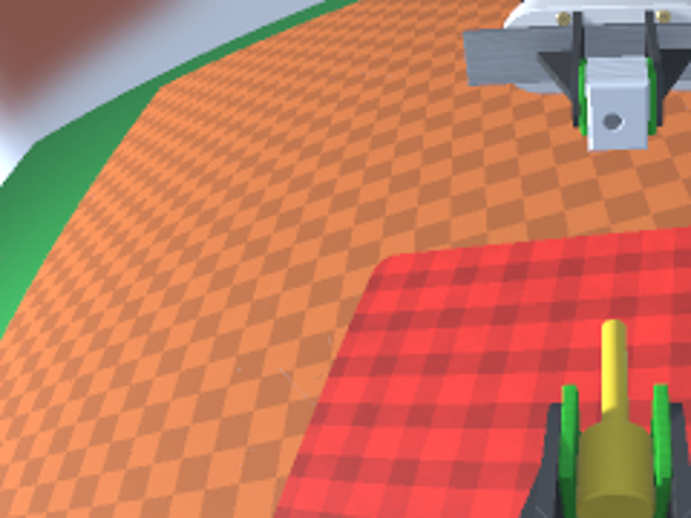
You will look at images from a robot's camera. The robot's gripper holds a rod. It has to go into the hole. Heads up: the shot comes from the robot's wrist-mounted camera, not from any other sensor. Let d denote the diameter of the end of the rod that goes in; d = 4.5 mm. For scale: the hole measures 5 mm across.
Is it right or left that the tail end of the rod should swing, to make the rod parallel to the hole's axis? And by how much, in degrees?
0 degrees

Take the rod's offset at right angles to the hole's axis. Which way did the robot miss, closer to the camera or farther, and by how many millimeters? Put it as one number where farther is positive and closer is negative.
+1.6 mm

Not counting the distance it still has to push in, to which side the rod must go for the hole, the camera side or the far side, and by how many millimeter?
To the camera side, 1.6 mm.

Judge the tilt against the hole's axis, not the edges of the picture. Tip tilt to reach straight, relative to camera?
5° toward the camera.

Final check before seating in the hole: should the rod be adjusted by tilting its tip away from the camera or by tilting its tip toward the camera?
It should be adjusted by tilting its tip 5° toward the camera.
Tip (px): (613, 328)
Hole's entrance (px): (612, 122)
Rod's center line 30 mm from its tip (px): (615, 461)
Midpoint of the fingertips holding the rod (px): (615, 415)
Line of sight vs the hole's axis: 31 degrees
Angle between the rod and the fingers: 5 degrees
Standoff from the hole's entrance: 70.1 mm
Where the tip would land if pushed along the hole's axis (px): (611, 127)
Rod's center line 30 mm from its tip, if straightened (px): (613, 470)
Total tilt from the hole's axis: 5 degrees
